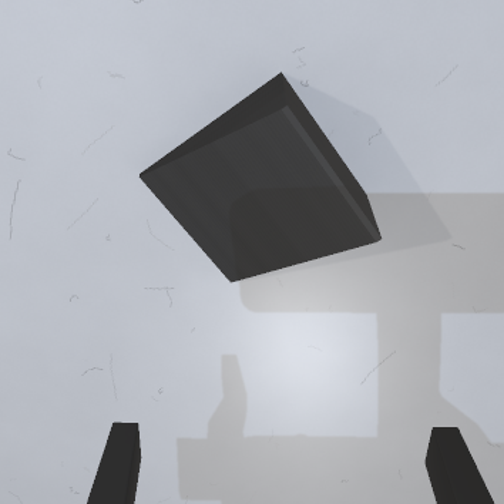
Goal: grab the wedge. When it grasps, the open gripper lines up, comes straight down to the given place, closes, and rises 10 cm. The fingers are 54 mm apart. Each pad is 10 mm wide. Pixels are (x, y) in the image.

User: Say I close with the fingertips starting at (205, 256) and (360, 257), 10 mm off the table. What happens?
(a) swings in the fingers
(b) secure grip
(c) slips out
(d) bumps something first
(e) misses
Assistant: c
